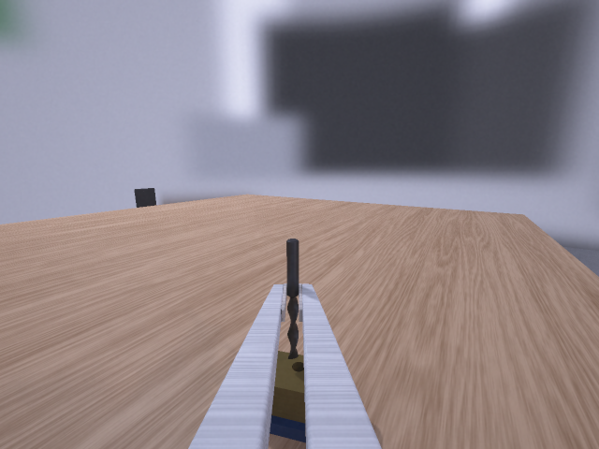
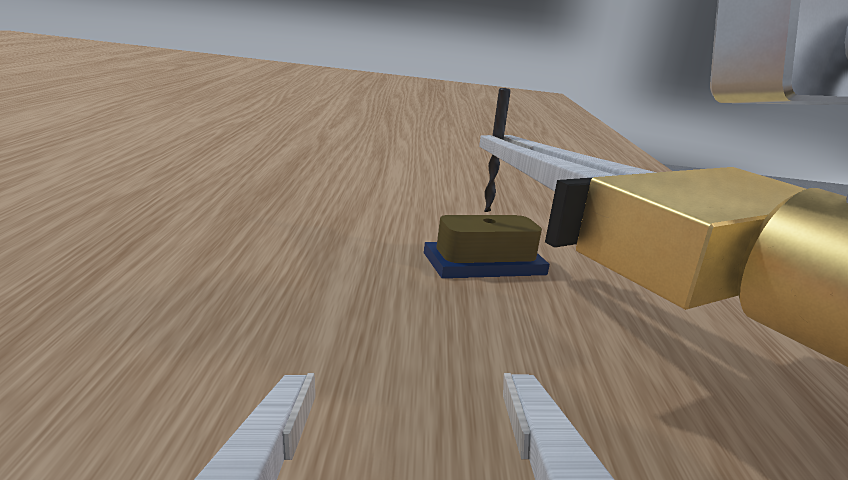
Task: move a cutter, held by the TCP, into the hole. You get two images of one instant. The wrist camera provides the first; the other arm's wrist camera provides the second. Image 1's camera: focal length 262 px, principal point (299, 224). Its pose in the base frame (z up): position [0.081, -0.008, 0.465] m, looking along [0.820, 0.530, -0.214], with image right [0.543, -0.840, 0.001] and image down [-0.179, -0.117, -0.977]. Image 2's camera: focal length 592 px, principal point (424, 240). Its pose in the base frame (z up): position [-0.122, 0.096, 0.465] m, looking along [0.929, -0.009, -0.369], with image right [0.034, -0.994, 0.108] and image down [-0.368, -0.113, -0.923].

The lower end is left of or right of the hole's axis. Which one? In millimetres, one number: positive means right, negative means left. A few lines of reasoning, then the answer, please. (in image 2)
Lower end at (487, 210), hole at (489, 220)
Gap along the axis ≈ 6.3 mm
Pushed straight in, it lands at (485, 221)
Its miss has a component of 3.7 px left
Scale that way ≈ 1.84 px/mm
Offset = 3.7 / 1.84 = 2.0 mm
So: -2.0

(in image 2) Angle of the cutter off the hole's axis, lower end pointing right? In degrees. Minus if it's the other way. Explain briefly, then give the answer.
Lower end at (487, 210)
50 mm back along its center line: (500, 117)
If it were straight, that would be at (502, 118)
The difference has a component of 1.3 px left
At about 1.97 px/mm, that's 1.3 / 1.97 = 0.7 mm
Its upper end leans asin(0.7 / 50) = 1° that way, so its lower end points right
So: 1

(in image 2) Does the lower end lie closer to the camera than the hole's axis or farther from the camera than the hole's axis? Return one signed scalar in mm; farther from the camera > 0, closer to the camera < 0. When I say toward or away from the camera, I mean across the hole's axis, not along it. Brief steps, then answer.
Image 2: lower end at (487, 210), hole at (489, 220)
Image 1: lower end at (293, 357), hole at (298, 366)
Let g be the gap along the axis, d the offset away from image 2's camera, and s the offset to the right in image 2
s ≈ -2.0 mm
In image 2 it looks 5.3 mm out along the axis: 0.95 g + 0.33 d = 5.3
In image 1 it looks -3.0 mm across the axis (right is positive): 0.64 d + 0.77 s = -3.0
Solving: g = 6.4 mm, d = -2.3 mm
So: -2.3
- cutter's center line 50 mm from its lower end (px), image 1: (292, 268)
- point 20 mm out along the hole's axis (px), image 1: (298, 333)
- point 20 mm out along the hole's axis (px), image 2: (495, 185)
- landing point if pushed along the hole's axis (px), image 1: (293, 367)
